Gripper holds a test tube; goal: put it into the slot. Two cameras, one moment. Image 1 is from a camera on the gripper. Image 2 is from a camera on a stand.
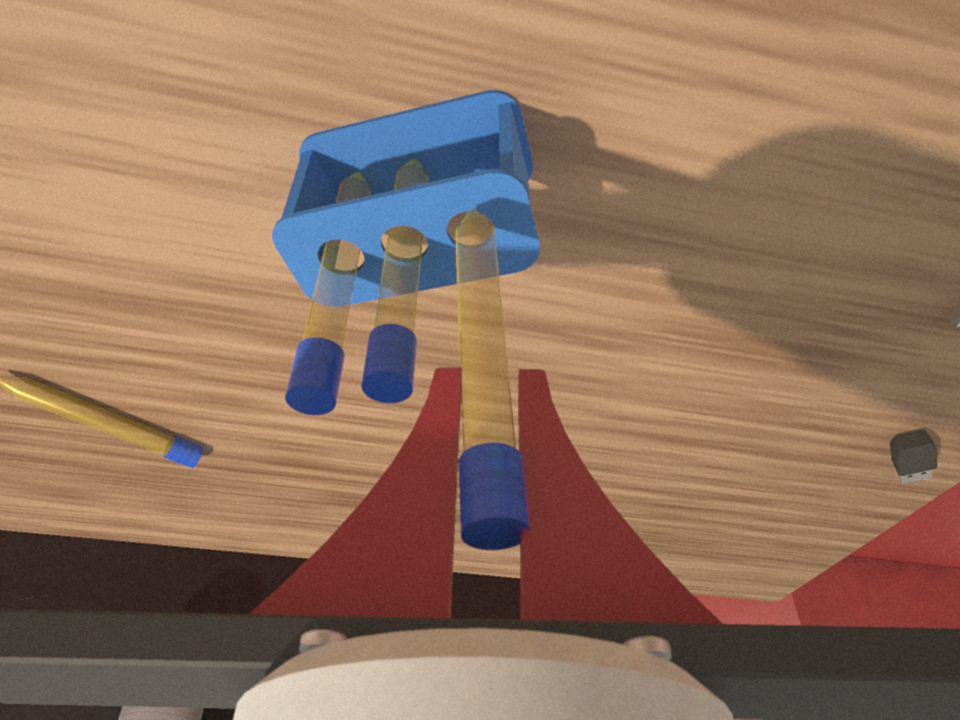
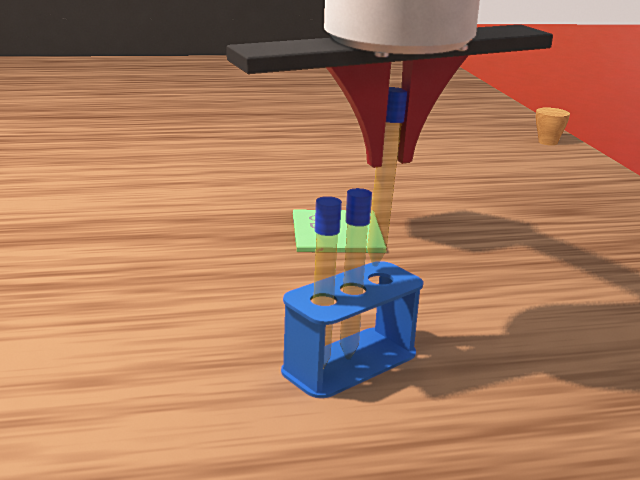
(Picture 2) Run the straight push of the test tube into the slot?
No. Swing the test tube's rear end 2.7° nearer to the camera, pivoting on its leading end. Move the test tube 3.0 mm to the right and 6.5 mm nearer to the camera. Then guide it straight in.
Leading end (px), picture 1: (473, 212)
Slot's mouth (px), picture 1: (470, 230)
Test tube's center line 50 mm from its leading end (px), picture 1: (485, 389)
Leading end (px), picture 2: (374, 265)
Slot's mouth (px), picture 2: (380, 278)
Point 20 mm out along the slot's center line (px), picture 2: (384, 235)
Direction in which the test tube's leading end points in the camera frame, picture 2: [-0.07, 0.93, 0.37]
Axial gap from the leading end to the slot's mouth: 2.7 mm
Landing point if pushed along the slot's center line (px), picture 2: (374, 271)
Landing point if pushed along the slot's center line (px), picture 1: (473, 205)
